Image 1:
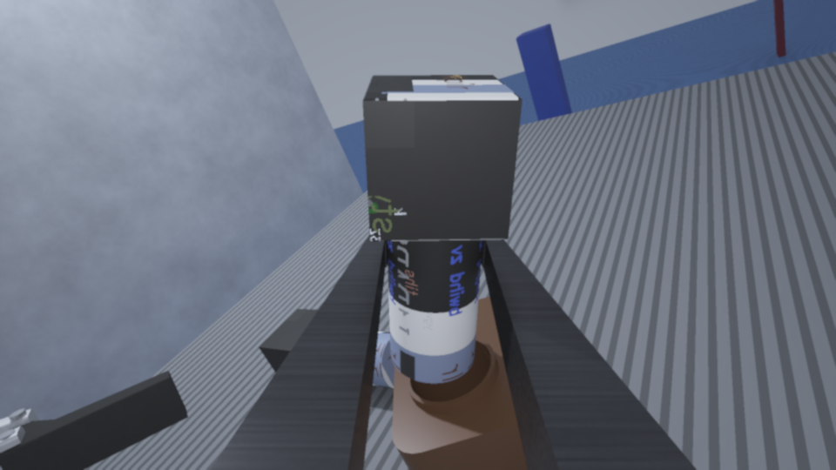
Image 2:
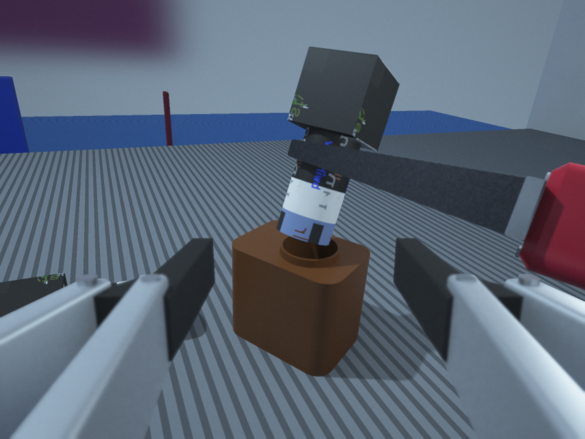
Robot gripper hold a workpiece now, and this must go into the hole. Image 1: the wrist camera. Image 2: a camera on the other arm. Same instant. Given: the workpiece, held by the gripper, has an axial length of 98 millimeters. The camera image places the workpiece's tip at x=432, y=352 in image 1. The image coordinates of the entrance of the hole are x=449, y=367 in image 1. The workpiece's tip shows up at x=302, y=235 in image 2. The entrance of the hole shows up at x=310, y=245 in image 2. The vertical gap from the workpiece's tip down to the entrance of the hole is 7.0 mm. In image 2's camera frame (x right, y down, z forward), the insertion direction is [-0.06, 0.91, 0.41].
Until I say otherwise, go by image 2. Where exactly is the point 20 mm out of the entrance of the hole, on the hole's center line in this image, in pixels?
x=312, y=214

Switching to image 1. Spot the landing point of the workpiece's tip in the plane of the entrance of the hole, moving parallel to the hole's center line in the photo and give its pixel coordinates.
x=438, y=365

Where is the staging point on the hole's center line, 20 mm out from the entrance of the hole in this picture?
x=431, y=327

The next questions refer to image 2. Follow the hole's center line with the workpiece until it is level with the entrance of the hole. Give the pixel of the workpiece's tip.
x=301, y=246

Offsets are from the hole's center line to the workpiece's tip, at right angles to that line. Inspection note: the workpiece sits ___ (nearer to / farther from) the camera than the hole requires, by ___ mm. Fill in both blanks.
Nearer to, 2.1 mm

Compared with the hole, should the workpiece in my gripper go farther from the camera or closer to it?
It should go farther from the camera.

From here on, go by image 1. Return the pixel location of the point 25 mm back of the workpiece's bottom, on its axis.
x=433, y=298

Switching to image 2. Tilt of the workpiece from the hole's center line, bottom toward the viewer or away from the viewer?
toward

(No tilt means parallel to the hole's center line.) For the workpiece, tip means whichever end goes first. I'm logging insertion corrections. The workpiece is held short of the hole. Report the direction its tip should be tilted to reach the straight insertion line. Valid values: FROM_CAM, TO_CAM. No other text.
FROM_CAM

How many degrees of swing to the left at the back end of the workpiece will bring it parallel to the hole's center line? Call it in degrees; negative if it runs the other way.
13

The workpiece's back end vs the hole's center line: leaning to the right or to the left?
right

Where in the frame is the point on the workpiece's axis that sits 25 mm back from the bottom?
x=315, y=194
